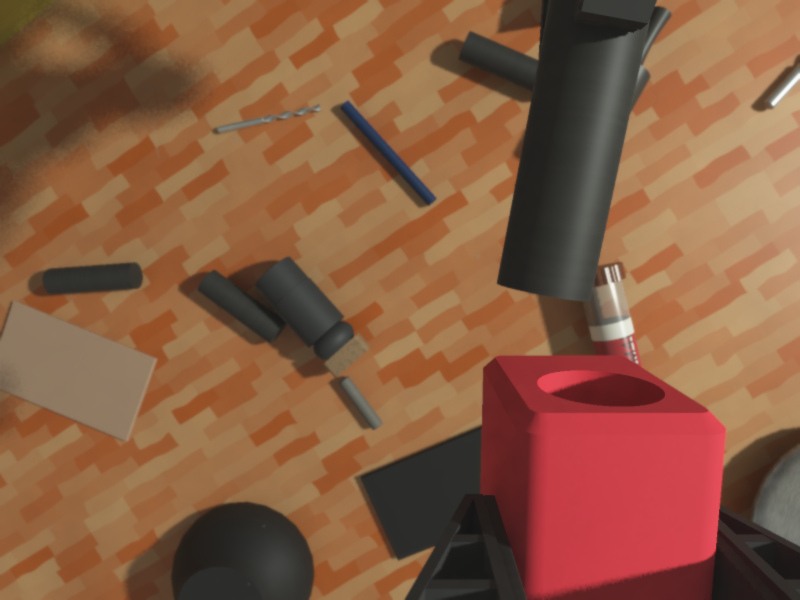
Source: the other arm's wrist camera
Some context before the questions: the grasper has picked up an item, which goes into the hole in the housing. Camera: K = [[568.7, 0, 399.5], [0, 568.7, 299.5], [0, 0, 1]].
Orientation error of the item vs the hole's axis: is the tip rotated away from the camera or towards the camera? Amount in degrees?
3.3° towards
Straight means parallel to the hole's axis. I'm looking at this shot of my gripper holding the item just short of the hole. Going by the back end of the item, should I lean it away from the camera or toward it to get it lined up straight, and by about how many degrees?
Toward the camera, 3.3°
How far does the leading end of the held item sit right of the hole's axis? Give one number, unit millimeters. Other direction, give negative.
-9.7
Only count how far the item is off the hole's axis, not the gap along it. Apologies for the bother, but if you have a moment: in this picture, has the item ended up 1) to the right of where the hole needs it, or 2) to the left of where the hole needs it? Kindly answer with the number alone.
2
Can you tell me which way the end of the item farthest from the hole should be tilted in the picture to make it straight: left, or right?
Left
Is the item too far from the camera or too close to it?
Too far from the camera, by 12.2 mm.
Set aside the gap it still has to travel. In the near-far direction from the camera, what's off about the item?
It's too far from the camera.
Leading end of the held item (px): (542, 291)
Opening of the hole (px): (599, 386)
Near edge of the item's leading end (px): (540, 295)
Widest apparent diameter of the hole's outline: 128 px
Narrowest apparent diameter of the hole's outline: 34 px
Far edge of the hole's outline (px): (596, 371)
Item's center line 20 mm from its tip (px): (565, 178)
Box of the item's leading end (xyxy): [496, 282, 590, 301]
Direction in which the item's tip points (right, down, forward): [-0.16, 0.98, 0.13]
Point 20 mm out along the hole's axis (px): (605, 259)
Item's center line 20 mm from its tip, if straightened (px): (546, 177)
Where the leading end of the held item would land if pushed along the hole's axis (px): (540, 363)
